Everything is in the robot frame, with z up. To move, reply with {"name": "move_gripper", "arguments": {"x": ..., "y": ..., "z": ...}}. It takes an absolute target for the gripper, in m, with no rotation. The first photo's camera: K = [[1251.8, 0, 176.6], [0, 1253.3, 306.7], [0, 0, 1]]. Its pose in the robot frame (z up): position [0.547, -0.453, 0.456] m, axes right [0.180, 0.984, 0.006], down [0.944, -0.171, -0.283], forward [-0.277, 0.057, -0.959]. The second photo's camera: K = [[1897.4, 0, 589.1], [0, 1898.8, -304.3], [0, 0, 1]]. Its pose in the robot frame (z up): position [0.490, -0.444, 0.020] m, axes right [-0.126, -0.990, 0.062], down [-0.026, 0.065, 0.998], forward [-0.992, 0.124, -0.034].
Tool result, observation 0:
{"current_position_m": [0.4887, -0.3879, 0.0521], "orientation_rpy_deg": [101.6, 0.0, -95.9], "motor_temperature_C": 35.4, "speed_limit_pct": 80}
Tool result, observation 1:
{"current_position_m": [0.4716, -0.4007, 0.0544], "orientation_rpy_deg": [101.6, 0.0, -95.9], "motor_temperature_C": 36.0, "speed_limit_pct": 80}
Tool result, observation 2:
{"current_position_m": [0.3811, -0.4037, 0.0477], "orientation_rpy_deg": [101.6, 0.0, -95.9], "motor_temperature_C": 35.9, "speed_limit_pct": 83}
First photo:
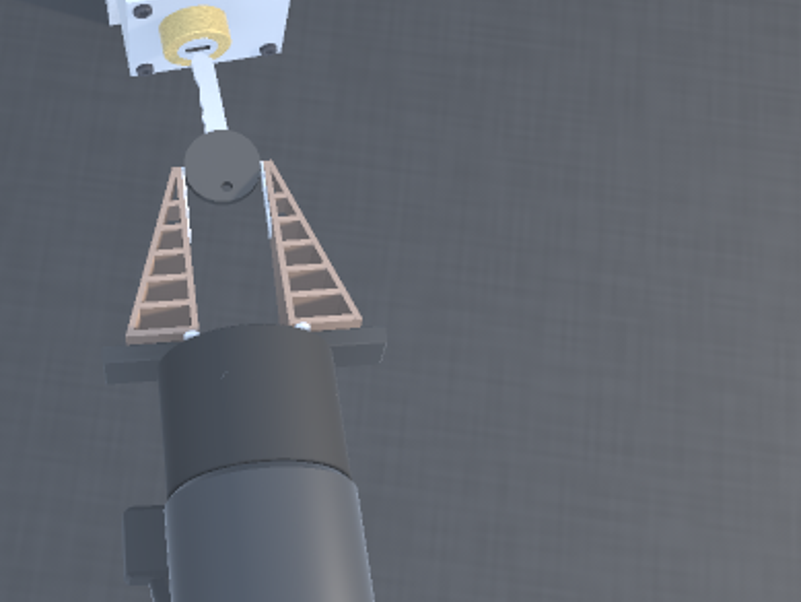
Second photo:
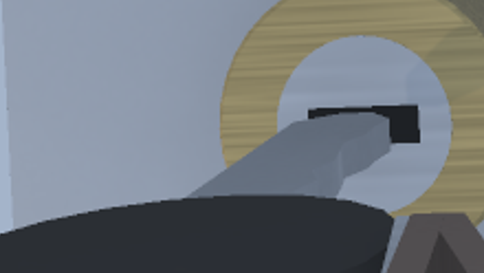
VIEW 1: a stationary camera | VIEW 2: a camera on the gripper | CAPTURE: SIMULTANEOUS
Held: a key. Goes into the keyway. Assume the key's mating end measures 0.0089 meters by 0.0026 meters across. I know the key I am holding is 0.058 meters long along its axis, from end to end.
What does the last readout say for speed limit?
83%
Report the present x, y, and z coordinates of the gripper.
[0.3811, -0.4037, 0.0477]
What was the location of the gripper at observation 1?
[0.4716, -0.4007, 0.0544]
